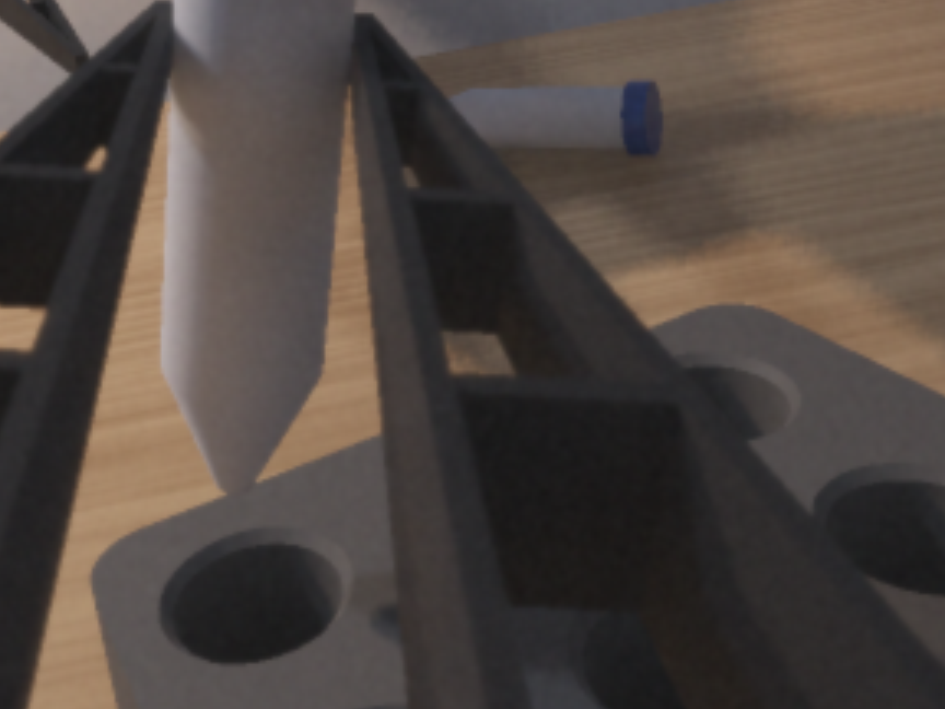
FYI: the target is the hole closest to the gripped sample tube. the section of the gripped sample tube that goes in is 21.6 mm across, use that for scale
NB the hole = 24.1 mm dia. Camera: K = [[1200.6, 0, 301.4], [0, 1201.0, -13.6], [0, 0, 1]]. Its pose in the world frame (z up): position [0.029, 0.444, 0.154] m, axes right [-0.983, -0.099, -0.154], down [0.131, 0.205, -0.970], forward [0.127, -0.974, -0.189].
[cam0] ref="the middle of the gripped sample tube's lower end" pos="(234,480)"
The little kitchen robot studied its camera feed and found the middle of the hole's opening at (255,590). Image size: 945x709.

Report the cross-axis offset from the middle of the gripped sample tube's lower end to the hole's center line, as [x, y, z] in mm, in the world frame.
[-0.3, 0.6, 0.0]

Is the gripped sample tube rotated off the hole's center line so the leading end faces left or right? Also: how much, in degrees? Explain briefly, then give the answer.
Leading end at (234,480)
50 mm back along its center line: (255,148)
If it were straight, that would be at (170,134)
The difference has a component of 78.9 px right
At about 7.93 px/mm, that's 78.9 / 7.93 = 9.9 mm
Its tail end leans asin(9.9 / 50) = 11° that way, so its leading end points left
=> left, 11°

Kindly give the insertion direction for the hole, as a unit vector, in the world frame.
[0.00, 0.00, -1.00]

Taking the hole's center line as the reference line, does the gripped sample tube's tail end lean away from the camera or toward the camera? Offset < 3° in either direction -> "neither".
toward

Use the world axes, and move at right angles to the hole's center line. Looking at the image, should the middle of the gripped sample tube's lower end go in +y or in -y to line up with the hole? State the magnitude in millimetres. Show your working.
Move right ≈ 0.1 mm, along [-0.97, -0.26, 0.00]
Move away from the camera ≈ -0.6 mm, along [0.26, -0.97, 0.00]
y: 0.1 × -0.26 + -0.6 × -0.97 = 0.6 mm
=> +y, 0.6 mm
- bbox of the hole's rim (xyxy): [170, 533, 341, 654]
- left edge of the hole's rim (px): (170,611)
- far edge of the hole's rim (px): (246,537)
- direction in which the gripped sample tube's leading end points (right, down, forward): [-0.07, 0.95, 0.31]
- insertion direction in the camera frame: [0.15, 0.97, 0.19]
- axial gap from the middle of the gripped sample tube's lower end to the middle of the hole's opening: 16.7 mm
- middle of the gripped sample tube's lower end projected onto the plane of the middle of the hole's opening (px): (254,587)
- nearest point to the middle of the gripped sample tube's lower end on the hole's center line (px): (236,482)
